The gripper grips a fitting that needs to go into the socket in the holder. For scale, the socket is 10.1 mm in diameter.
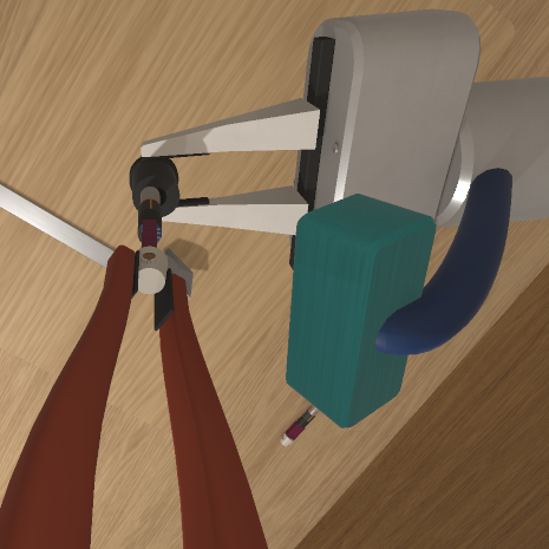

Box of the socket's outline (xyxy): [145, 187, 166, 206]
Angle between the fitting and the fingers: 0°
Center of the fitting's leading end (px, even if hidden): [150, 194]
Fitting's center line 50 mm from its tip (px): [149, 248]
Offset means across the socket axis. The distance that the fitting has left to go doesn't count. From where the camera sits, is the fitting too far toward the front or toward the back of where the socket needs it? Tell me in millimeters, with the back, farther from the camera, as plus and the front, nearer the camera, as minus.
-1.8 mm
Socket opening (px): [156, 197]
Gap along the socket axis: 0.4 mm
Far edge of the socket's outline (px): [157, 206]
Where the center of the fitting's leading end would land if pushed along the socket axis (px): [150, 194]
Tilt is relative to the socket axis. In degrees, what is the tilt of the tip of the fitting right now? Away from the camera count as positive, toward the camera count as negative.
+2°
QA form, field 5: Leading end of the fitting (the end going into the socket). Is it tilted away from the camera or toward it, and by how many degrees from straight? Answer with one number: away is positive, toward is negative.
2°
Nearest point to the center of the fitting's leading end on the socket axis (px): [156, 197]
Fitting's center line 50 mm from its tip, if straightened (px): [156, 252]
